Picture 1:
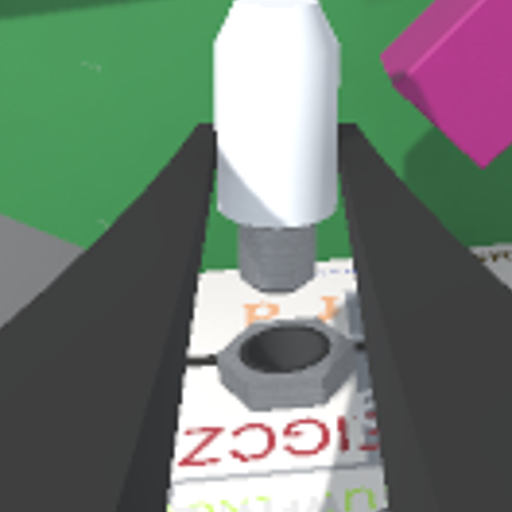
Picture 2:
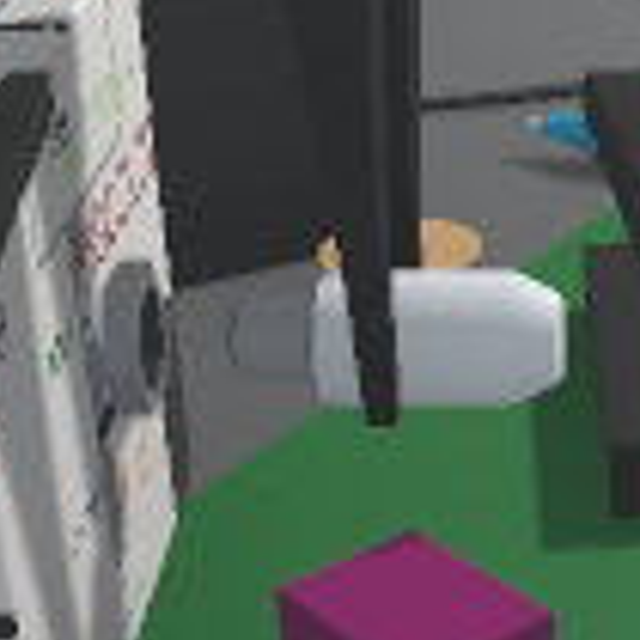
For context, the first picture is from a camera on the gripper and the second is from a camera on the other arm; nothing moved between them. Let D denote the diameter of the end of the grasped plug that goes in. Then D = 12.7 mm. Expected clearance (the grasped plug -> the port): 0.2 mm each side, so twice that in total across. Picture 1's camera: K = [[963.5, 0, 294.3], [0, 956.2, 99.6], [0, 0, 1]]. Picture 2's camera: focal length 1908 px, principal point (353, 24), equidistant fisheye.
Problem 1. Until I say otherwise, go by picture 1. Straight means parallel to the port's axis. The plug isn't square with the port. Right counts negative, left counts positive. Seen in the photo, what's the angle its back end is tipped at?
-6°
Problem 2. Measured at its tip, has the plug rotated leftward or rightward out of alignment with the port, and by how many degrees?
Leftward, 6°
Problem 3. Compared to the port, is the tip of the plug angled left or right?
Left.
